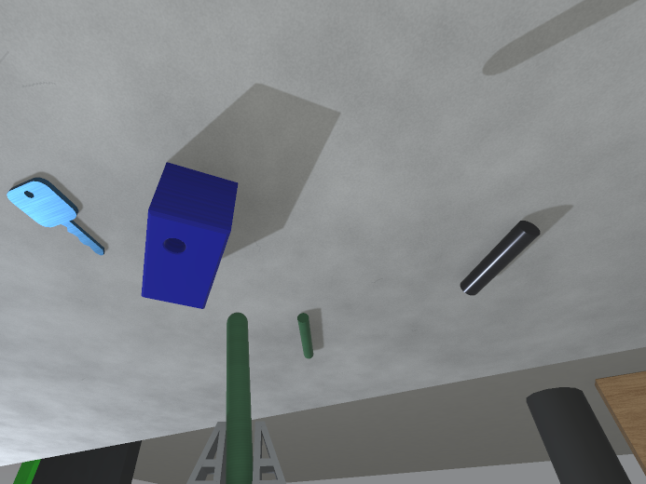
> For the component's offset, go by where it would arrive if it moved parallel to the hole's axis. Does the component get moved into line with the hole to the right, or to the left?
left
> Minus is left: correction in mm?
-27.6 mm
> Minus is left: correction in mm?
-27.6 mm
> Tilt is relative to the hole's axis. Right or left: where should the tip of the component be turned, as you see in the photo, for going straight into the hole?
right
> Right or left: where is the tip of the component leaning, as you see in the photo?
left
